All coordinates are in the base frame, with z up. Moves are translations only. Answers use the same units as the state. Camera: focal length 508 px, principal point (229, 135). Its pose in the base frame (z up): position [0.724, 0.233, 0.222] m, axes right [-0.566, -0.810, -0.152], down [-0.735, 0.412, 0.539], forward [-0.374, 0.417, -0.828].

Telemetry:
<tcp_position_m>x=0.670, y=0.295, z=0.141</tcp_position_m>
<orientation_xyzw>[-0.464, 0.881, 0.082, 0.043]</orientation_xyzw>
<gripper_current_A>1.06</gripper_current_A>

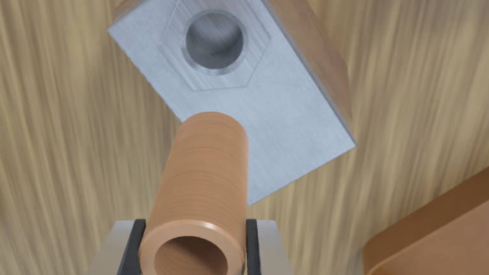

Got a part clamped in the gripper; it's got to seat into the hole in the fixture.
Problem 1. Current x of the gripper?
0.670
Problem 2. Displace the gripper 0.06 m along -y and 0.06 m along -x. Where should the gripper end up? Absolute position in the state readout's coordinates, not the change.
x=0.610, y=0.235, z=0.141
